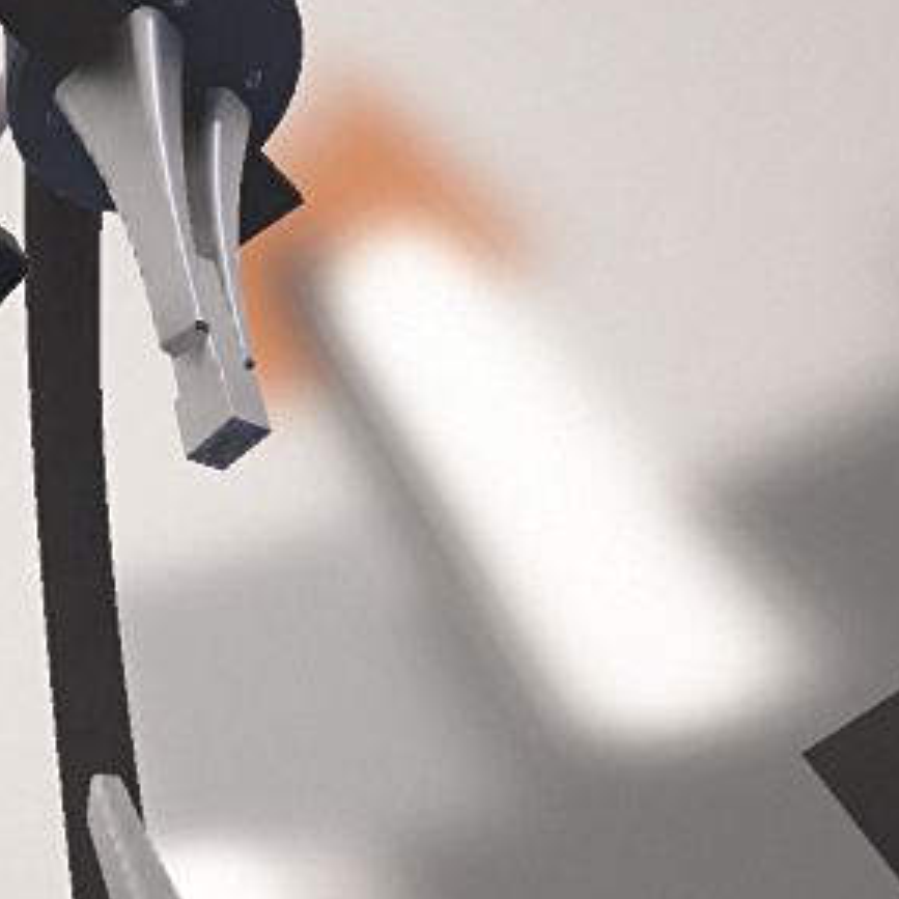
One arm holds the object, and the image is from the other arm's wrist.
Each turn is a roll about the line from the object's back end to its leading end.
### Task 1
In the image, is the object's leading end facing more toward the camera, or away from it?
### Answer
toward

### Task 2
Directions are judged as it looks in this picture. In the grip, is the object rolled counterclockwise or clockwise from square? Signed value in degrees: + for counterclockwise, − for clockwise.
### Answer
+16

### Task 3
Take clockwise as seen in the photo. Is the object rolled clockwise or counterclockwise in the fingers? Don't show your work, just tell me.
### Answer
counterclockwise

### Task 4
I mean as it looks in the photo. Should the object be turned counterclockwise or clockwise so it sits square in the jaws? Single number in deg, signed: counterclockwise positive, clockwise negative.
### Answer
-16
